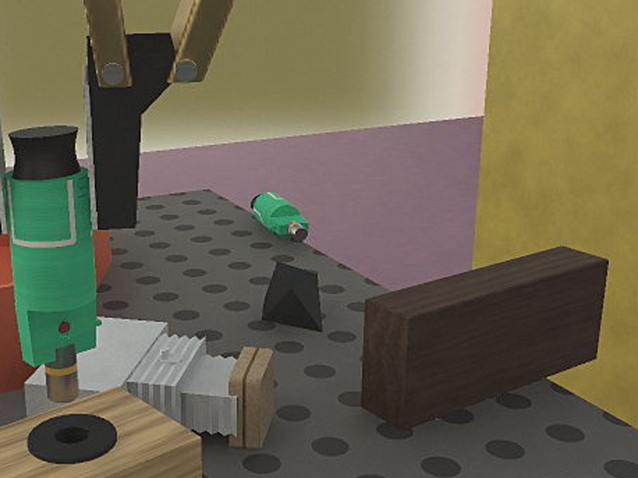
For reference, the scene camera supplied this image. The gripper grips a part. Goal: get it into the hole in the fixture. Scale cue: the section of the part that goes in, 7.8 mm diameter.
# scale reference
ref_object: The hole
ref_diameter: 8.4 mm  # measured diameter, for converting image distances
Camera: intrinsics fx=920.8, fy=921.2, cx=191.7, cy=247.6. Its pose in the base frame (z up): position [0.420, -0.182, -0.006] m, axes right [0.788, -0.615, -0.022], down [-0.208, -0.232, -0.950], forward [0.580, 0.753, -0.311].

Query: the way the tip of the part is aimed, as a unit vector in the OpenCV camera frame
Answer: [0.02, 0.95, 0.30]
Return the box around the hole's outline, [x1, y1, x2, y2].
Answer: [55, 426, 88, 442]
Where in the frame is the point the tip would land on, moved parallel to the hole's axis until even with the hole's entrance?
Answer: [66, 434]
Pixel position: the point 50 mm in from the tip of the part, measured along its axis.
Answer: [48, 198]
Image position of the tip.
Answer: [63, 395]
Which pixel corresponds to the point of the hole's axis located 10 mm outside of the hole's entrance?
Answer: [69, 398]
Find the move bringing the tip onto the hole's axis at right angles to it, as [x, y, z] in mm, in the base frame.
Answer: [1.2, -0.8, 0.0]
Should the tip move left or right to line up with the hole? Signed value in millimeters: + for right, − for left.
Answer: 1.5
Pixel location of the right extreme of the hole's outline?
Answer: [88, 432]
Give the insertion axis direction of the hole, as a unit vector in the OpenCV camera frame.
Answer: [0.02, 0.95, 0.31]
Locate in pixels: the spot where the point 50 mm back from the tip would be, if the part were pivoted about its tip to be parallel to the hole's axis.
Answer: [49, 198]
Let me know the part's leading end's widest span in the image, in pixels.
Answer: 32 px
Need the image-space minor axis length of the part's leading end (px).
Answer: 14 px
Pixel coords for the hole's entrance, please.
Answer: [72, 434]
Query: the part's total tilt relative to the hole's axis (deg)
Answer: 0 degrees
